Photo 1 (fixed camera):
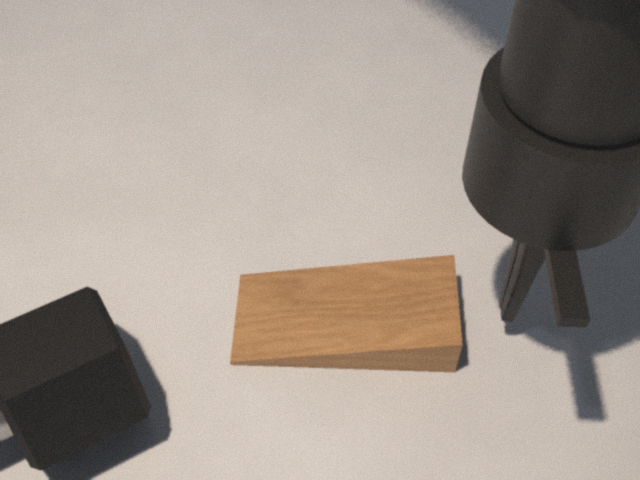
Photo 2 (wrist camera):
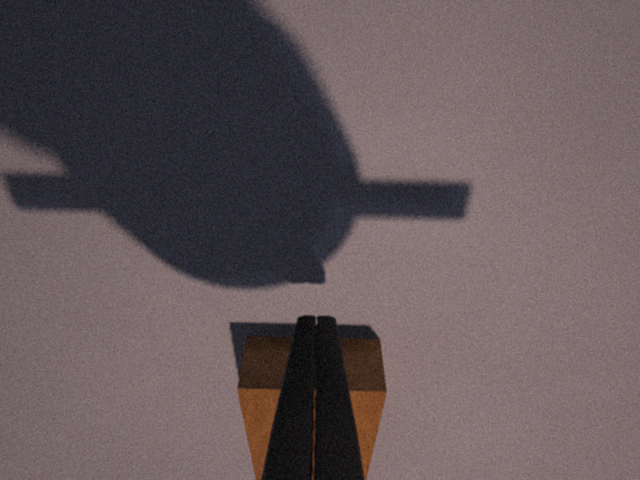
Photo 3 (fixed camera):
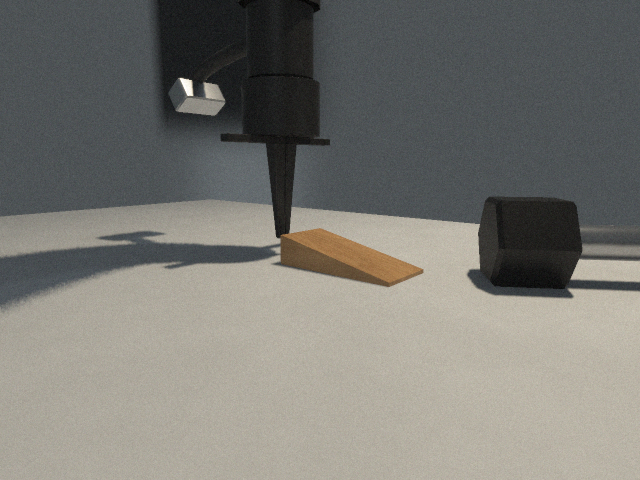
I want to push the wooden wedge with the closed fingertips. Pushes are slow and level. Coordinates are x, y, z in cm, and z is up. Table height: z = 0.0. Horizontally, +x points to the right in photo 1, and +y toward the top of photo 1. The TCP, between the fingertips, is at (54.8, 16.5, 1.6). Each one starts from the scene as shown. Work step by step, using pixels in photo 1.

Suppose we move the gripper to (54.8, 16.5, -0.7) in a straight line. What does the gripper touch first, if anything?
Path of the gripper's tip: (506, 311) to (497, 338)
Height above the table: 1.6 cm to -0.7 cm
After 1.6 cm, a finger hits the table at (504, 331).
Answer: The table

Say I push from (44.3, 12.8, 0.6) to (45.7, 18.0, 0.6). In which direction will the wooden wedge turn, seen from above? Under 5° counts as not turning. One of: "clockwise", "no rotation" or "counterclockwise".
Center of mass: (372, 314)
Path: (274, 392) to (307, 295)
Looking along the push, its line passes 3.3 cm left of the center of mass.
Pushing on the left turns it clockwise.
Answer: clockwise

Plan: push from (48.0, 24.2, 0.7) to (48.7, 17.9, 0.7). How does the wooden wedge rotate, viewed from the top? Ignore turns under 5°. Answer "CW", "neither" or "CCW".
Center of mass: (372, 314)
Path: (352, 197) to (369, 296)
The line of the push goes through the center of mass.
That leaves almost no lever to turn it.
Answer: neither

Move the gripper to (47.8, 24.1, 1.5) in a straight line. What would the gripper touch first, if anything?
Path of the gripper's tip: (506, 311) to (349, 188)
Height above the table: 1.6 cm to 1.5 cm
After 3.0 cm, a finger hits the wooden wedge at (453, 259).
Answer: The wooden wedge

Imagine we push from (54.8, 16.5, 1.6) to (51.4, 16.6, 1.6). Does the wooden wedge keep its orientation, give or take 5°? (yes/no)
Center of mass: (372, 314)
Path: (506, 311) to (430, 309)
Looking along the push, its line passes 0.1 cm left of the center of mass.
That leaves almost no lever to turn it.
Answer: yes
